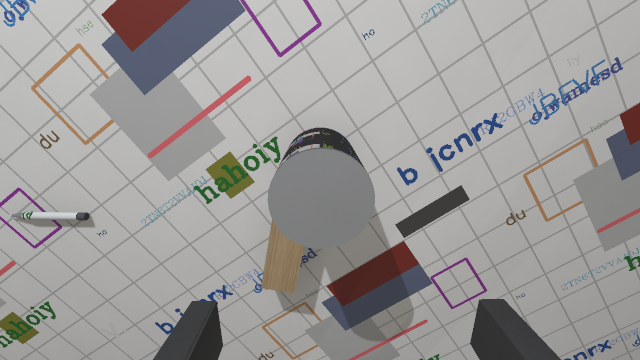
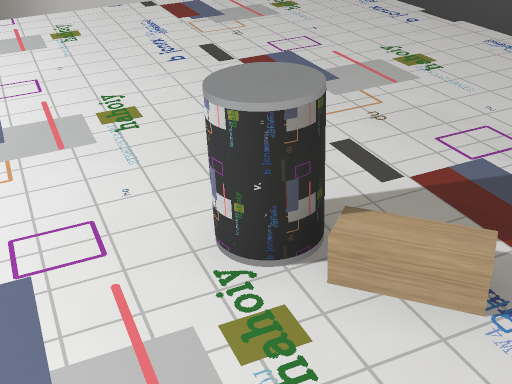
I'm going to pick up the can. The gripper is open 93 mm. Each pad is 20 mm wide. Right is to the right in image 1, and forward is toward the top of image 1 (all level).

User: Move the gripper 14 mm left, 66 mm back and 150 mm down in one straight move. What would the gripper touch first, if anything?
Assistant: Nothing

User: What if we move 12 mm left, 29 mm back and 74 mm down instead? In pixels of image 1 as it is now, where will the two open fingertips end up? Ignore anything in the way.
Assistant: [244, 267] and [387, 266]

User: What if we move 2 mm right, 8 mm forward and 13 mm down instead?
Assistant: [233, 281] and [464, 279]
